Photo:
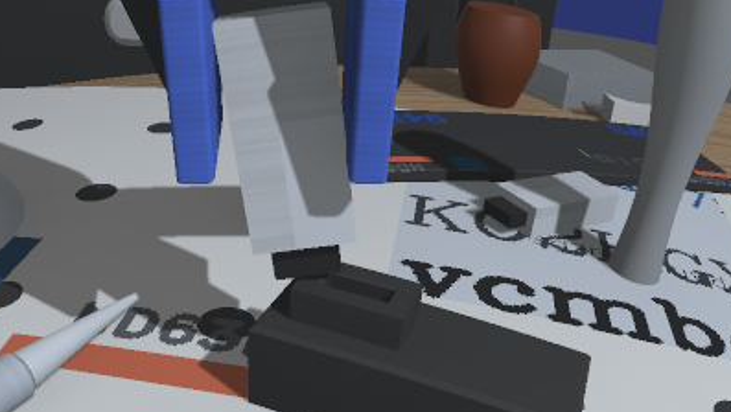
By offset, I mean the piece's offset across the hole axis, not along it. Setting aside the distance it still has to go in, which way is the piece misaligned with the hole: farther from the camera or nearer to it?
Farther

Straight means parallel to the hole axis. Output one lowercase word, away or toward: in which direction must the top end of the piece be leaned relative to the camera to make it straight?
toward

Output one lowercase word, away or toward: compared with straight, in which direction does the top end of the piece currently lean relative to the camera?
away

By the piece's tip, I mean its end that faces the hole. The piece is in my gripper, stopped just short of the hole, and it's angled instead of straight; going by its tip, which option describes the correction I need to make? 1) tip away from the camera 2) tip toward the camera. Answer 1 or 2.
1

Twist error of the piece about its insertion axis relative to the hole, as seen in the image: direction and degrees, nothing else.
counterclockwise 26°

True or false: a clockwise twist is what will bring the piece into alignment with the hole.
True

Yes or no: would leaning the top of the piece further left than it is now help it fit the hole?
no

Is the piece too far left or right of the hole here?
left

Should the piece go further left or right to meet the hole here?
right
